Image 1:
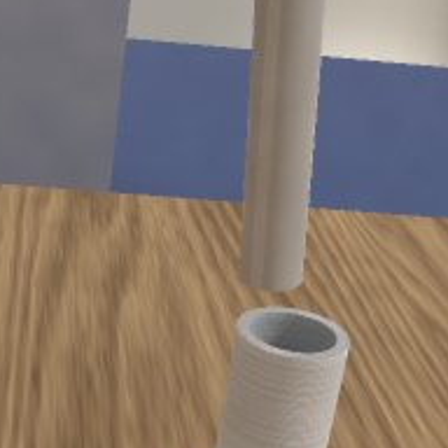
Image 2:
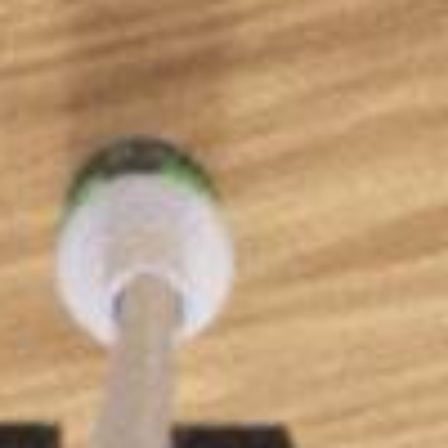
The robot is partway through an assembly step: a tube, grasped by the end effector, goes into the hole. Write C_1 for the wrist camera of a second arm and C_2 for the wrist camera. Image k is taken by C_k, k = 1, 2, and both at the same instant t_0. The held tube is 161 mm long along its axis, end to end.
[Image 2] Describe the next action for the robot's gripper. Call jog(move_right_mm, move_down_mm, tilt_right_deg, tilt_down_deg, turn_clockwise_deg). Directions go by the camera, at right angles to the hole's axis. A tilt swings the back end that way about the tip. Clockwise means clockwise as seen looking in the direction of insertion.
jog(-0.2, 4.6, 2, 6, 0)
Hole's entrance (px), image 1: (293, 331)
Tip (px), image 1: (270, 277)
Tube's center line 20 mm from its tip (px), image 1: (279, 144)
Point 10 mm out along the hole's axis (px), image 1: (305, 269)
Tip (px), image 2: (149, 296)
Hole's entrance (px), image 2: (147, 311)
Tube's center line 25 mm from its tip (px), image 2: (146, 321)
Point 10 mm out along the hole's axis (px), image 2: (148, 326)
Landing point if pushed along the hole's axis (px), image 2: (149, 285)
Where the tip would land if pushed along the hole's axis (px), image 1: (261, 325)
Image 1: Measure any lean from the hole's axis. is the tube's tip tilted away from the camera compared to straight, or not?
yes
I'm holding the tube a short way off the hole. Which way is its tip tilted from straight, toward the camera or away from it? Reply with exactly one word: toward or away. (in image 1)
away
